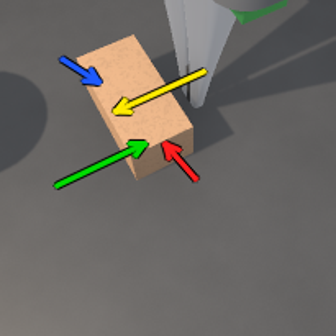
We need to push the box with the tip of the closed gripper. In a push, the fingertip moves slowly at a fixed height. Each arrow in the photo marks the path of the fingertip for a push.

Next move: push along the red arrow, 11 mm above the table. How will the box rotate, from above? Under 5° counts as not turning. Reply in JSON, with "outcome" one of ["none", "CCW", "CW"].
{"outcome": "none"}
